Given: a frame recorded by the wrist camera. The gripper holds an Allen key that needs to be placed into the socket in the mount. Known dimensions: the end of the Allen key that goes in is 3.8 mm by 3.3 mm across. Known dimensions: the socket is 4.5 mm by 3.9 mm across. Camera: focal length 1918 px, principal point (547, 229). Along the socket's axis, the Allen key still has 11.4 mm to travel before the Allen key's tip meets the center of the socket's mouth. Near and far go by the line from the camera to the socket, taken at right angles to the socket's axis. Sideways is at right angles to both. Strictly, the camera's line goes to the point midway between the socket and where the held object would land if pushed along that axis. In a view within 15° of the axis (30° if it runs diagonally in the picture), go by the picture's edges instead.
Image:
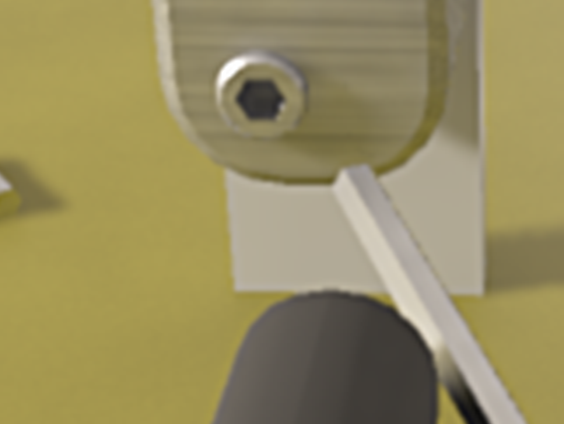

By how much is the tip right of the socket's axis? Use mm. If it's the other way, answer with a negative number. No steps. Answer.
9.5
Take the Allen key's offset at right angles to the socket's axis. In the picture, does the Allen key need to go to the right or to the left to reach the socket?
It needs to go to the left.
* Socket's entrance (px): (260, 100)
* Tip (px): (355, 184)
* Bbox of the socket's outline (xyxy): [235, 78, 285, 121]
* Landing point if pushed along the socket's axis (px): (371, 125)
